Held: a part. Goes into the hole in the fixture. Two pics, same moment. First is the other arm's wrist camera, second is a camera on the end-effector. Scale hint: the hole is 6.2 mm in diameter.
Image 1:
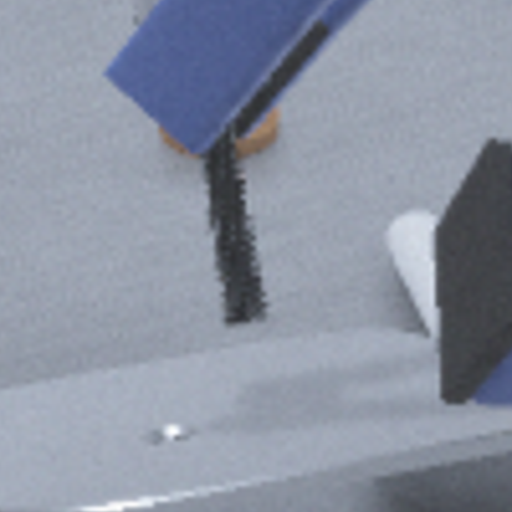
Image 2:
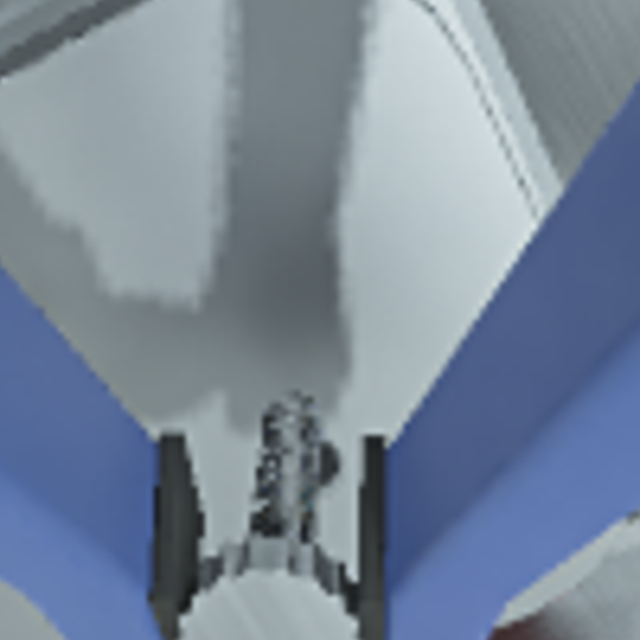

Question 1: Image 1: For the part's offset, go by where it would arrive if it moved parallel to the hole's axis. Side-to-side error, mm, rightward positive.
11.3 mm

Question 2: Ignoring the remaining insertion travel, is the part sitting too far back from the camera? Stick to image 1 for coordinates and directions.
No.
